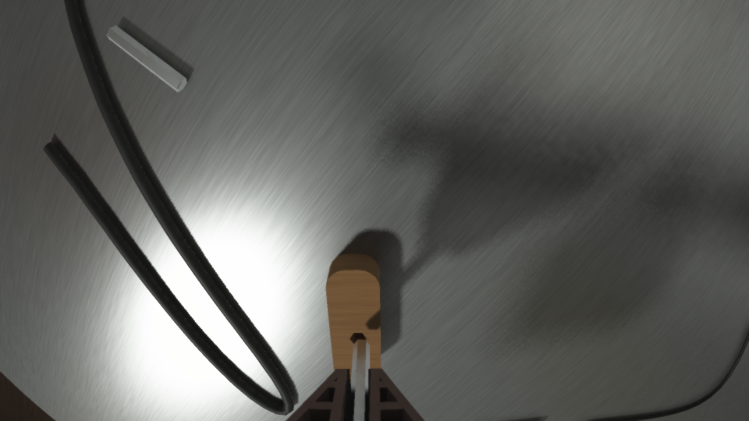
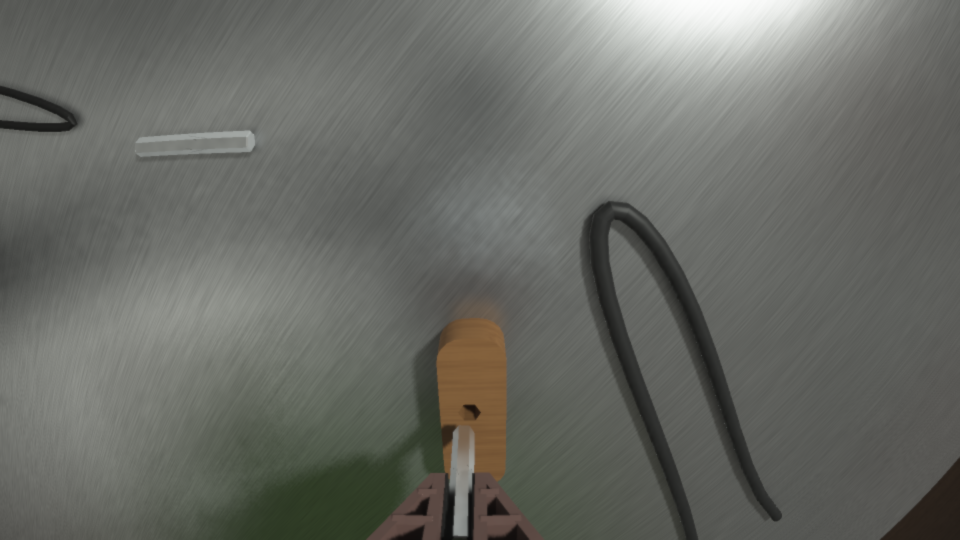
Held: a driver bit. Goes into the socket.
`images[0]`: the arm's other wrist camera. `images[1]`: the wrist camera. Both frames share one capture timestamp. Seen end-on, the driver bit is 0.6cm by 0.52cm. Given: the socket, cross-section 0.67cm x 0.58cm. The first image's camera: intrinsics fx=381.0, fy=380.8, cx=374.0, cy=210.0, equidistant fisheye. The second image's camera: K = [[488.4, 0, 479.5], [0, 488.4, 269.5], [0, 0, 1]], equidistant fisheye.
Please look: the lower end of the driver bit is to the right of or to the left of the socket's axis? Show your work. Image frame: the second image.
Tip at [463, 431], socket at [469, 412]
Gap along the axis ≈ 6.2 mm
Pushed straight in, it lands at [464, 418]
Its miss has a component of 4.9 px to the left
Scale that way ≈ 3.43 px/mm
Offset = 4.9 / 3.43 = 1.4 mm
Answer: left

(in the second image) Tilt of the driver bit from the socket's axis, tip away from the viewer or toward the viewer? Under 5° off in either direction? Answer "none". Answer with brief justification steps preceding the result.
If it were straight, the driver bit would be seen about 38° from end-on
It's seen about 38° from end-on
Its back end leans 38 - 38 = 0°
Answer: none

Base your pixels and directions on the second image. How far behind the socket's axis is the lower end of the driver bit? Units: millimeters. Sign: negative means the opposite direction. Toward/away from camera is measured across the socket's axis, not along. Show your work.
The second image: tip at [463, 431], socket at [469, 412]
The first image: tip at [361, 344], socket at [358, 338]
Let g be the gap along the axis, d the offset away from the second image's camera, and s the offset to the right in the second image
s ≈ -1.4 mm
In the second image it looks 5.5 mm out along the axis: 0.59 g + 0.81 d + 0.01 s = 5.5
In the first image it looks 2.0 mm out along the axis: 0.63 g - 0.78 d + 0.02 s = 2.0
Solving: g = 6.1 mm, d = 2.3 mm
Answer: 2.3

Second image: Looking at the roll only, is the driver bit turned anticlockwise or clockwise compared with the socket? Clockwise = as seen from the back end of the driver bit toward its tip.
clockwise

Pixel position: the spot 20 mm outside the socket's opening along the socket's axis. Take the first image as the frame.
[356, 374]

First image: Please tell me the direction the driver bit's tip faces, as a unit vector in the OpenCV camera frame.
[0.00, -0.33, 0.94]

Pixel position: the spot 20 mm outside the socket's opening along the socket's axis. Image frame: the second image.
[468, 457]

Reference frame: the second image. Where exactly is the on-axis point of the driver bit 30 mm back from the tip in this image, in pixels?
[460, 509]

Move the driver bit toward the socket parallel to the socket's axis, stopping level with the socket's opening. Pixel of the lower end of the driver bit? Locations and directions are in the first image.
[362, 334]

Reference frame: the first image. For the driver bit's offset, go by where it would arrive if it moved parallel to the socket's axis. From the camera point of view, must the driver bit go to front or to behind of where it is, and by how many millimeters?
To behind, 2.4 mm

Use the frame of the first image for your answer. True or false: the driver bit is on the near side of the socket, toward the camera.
True
